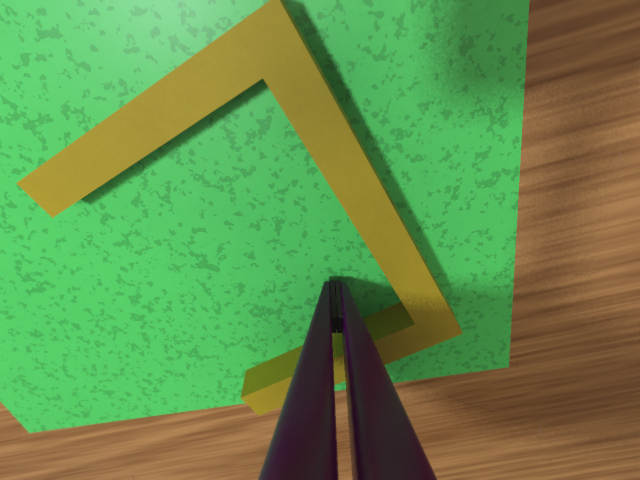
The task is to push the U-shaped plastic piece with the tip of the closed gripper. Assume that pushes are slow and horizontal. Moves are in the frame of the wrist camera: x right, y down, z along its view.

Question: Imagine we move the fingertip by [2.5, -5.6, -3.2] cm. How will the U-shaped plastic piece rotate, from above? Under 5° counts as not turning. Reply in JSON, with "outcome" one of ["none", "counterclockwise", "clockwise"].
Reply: {"outcome": "counterclockwise"}

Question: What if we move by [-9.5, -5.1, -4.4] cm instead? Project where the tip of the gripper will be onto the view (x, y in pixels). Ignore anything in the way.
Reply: [64, 156]

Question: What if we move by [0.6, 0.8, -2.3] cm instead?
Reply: [350, 313]
